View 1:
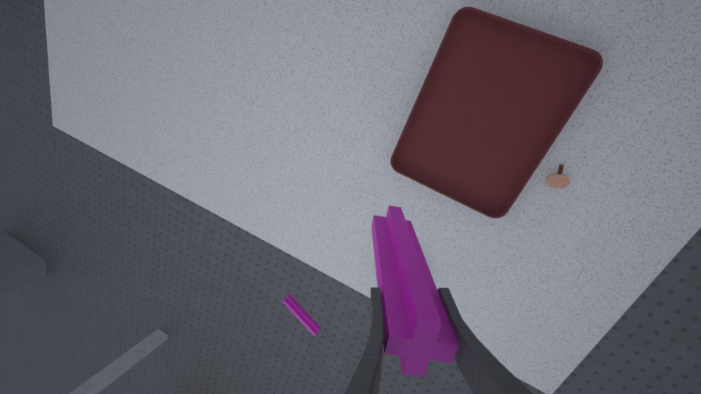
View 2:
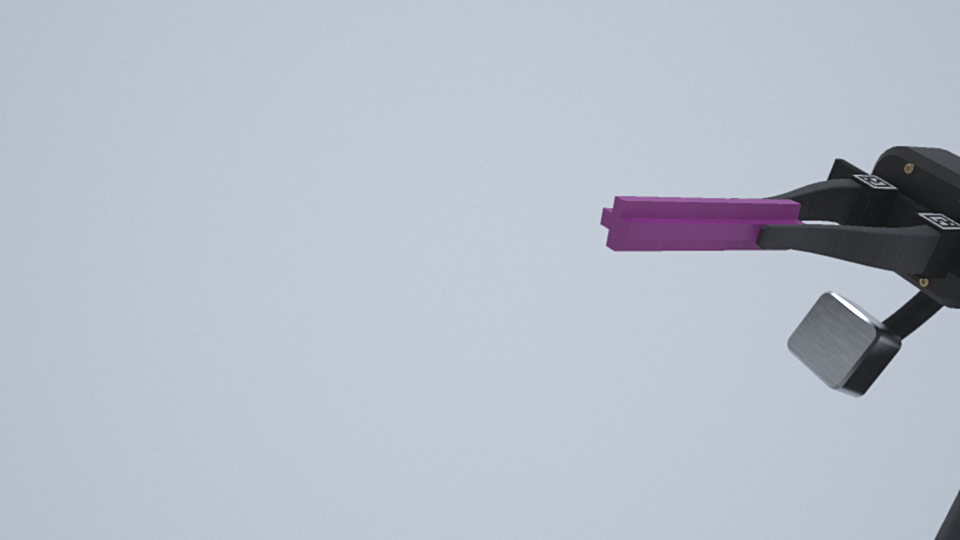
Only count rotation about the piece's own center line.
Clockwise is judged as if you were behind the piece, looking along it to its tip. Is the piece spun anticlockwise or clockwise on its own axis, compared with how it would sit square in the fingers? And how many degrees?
10 degrees clockwise
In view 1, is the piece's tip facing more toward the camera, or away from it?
Away
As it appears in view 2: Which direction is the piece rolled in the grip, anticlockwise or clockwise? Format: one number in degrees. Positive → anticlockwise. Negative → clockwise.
10
